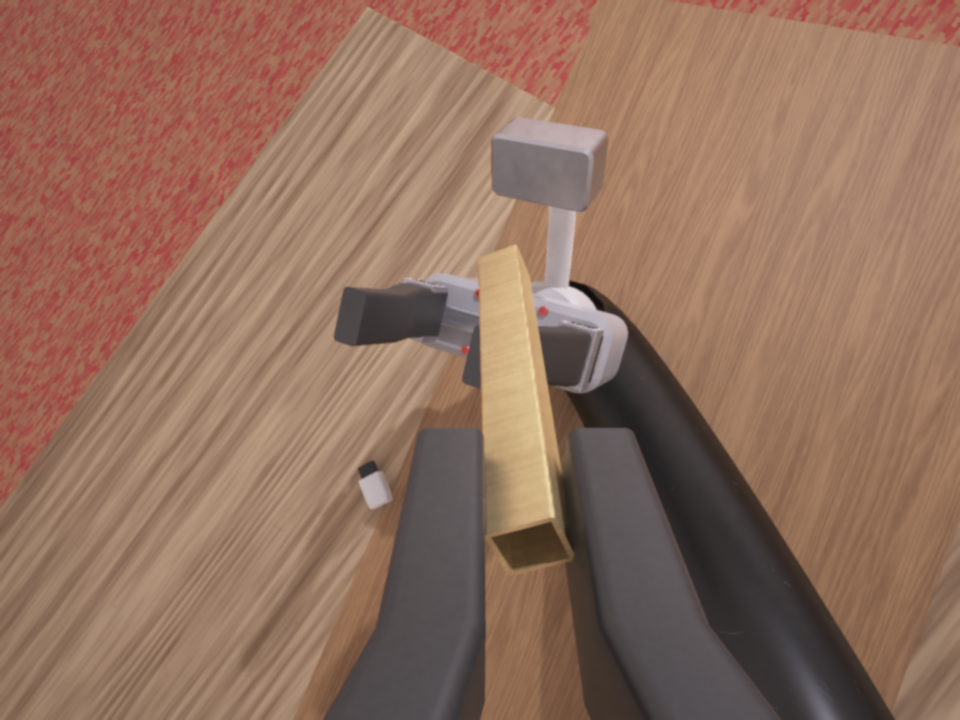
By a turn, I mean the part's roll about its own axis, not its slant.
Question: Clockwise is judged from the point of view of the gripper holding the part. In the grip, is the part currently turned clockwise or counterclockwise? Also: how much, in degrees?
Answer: Counterclockwise, 21.7°
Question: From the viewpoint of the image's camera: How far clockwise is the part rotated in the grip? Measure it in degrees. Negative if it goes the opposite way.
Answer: -21.7
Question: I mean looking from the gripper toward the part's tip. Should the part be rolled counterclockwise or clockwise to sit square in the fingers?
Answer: Clockwise
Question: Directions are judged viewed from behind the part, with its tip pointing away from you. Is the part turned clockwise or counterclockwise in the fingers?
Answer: Counterclockwise
